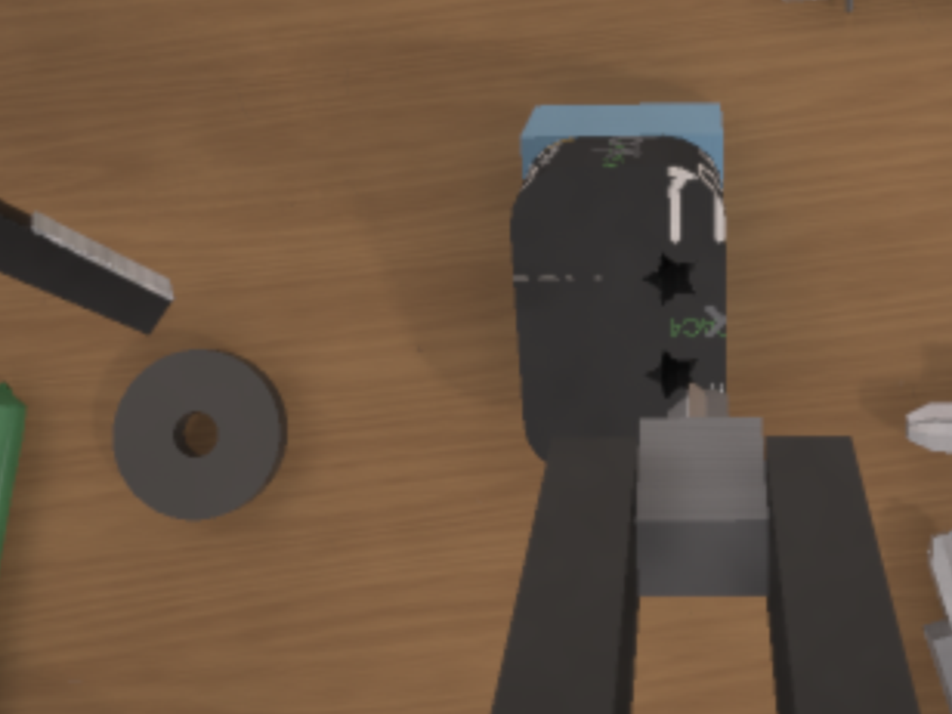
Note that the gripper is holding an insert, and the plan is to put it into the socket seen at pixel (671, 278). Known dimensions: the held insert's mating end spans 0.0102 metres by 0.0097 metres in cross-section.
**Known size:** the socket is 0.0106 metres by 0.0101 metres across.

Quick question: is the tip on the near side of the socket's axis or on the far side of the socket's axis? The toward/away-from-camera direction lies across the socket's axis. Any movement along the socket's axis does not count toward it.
far side
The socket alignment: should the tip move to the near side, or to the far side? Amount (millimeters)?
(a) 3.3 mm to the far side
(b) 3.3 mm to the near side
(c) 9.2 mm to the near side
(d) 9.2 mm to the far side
c
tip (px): (700, 397)
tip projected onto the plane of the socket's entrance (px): (699, 324)
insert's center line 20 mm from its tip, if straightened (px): (701, 460)
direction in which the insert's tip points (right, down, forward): [0.02, -0.34, 0.94]
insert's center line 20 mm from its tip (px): (701, 460)
